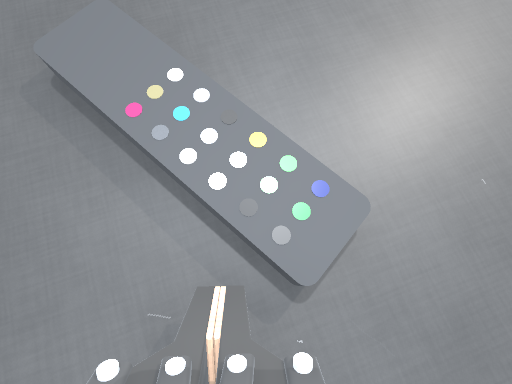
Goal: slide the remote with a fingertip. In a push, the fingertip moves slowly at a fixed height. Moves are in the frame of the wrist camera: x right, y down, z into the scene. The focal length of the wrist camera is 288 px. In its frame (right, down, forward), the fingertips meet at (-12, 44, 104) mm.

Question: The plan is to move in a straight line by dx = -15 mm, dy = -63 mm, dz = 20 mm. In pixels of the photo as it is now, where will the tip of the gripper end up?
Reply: (193, 148)

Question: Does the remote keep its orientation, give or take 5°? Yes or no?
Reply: No

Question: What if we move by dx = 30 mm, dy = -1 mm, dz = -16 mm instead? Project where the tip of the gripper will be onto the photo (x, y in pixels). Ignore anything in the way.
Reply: (314, 335)
